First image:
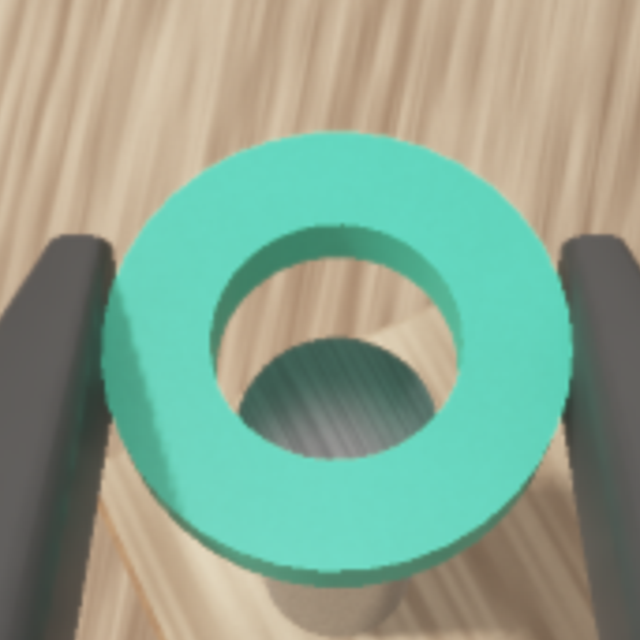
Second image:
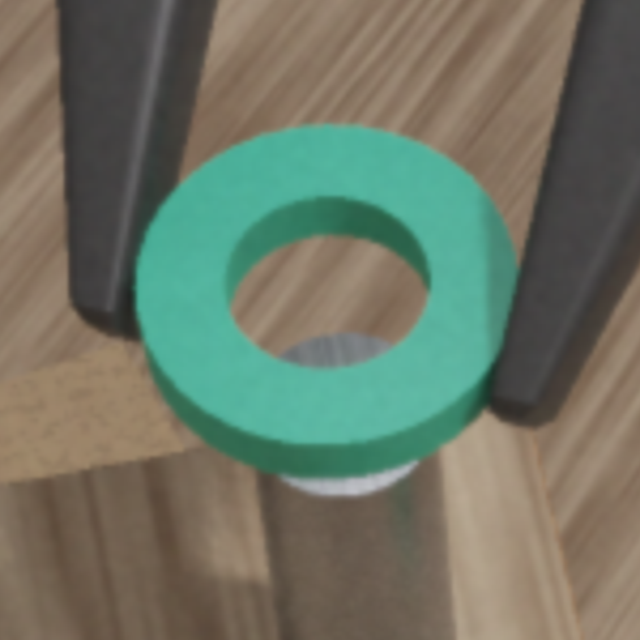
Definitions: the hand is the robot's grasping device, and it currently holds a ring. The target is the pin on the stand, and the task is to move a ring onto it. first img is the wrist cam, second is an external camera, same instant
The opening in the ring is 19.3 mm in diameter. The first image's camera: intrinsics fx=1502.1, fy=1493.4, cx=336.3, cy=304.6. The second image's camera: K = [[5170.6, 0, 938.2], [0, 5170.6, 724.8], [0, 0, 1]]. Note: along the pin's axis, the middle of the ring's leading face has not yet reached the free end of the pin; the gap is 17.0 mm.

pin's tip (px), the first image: (337, 432)
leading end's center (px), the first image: (337, 367)
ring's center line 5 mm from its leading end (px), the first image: (336, 346)
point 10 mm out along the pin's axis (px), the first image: (337, 397)
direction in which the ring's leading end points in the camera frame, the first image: [0.01, 0.37, 0.93]
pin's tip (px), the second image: (342, 413)
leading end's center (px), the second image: (331, 320)
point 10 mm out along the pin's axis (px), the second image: (336, 358)
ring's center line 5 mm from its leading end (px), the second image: (328, 291)
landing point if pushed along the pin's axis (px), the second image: (341, 414)
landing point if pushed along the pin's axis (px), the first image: (337, 430)
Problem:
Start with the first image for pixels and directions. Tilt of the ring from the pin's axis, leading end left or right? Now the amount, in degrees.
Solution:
1° right
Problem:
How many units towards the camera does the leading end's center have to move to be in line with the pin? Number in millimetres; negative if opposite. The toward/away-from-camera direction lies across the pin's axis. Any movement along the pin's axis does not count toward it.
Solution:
+0.1
